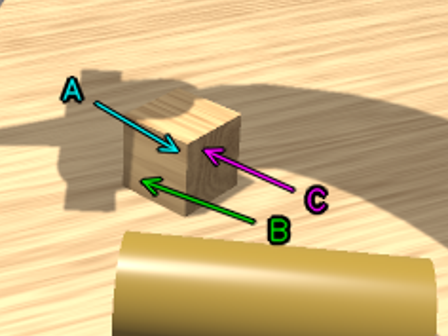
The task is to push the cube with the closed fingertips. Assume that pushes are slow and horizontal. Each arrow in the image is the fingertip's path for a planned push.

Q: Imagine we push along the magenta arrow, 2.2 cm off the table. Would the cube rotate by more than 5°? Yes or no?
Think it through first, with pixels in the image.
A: The push goes from (292, 189) to (205, 150).
In the image, it goes mostly left.
The center of mass is at (181, 150). Projected to the push's height, it's at (181, 139).
The push's line passes through the center of mass.
Pushing left, through the center of mass, slides it with almost no turn.
Answer: No
